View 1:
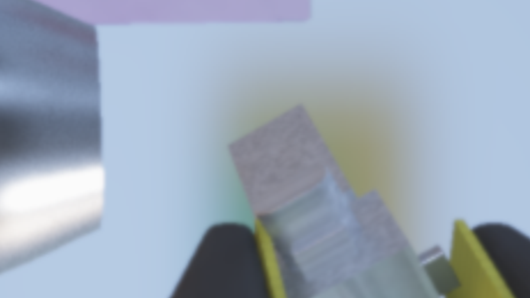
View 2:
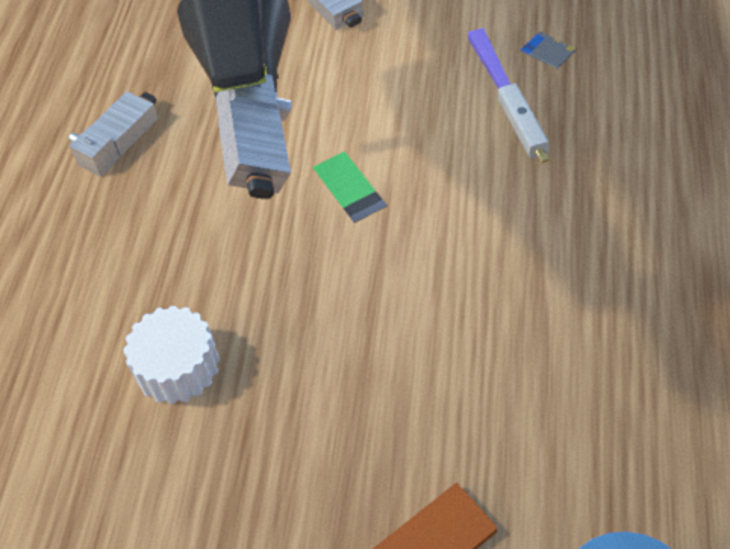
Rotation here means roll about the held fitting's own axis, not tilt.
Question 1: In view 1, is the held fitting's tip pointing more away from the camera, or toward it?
Away
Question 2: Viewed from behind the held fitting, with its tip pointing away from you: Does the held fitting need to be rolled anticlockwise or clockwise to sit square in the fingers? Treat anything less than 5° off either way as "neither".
Clockwise
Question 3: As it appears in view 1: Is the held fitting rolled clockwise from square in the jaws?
No
